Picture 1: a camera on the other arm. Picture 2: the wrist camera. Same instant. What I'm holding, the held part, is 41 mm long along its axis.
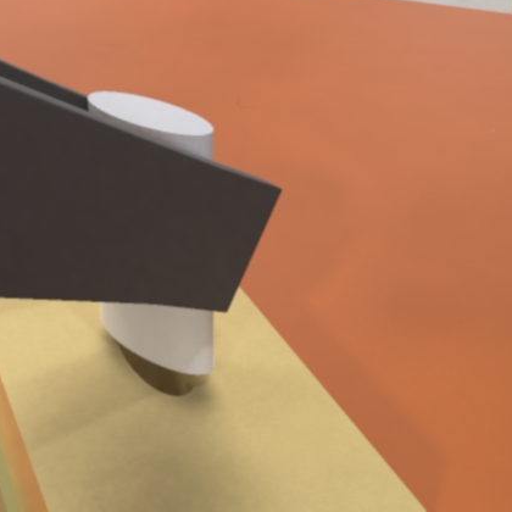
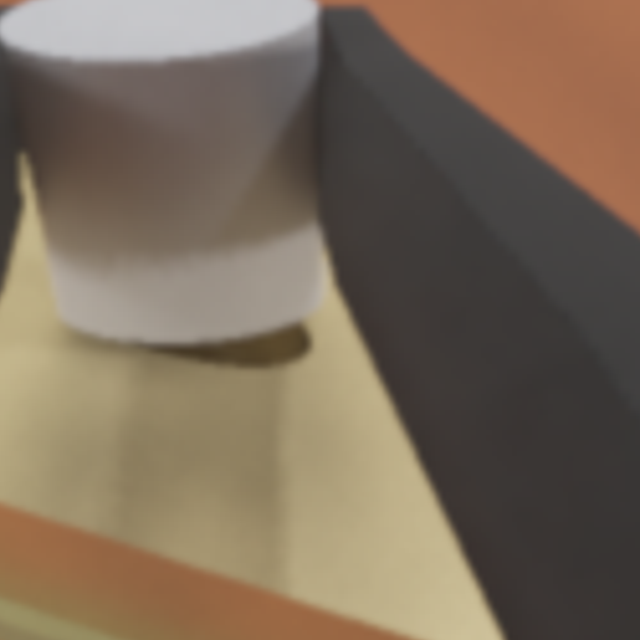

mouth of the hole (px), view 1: (153, 348)
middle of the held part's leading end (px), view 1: (155, 339)
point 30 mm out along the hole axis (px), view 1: (151, 192)
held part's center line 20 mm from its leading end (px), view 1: (151, 234)
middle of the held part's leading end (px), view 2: (190, 300)
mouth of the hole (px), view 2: (180, 311)
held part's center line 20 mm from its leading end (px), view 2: (175, 174)
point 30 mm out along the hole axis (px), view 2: (170, 121)
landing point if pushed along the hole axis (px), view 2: (190, 315)
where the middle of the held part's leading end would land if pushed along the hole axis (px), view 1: (155, 352)

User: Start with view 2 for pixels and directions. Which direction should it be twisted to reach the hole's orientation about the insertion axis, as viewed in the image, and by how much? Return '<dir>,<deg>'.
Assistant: clockwise,20

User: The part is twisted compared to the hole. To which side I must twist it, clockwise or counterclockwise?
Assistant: Clockwise

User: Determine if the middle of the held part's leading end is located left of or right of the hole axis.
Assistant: right

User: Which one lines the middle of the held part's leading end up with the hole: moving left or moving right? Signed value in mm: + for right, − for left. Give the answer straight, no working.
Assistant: -1.1

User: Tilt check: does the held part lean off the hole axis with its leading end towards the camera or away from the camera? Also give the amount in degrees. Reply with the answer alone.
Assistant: towards, 1°

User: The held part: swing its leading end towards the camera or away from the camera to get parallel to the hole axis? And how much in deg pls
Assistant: away, 1°

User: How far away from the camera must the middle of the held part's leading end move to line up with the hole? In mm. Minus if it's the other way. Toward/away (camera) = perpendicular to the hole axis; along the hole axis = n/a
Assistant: 0.6

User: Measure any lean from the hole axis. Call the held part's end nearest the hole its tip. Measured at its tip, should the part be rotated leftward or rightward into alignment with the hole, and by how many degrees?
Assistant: Leftward, 3°

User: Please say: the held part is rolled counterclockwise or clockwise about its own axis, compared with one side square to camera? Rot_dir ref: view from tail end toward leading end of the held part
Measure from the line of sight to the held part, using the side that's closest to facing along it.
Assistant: clockwise

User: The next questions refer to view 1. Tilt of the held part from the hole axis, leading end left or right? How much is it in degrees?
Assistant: right, 1°

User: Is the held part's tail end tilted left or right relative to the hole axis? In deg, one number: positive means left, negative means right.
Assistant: 1
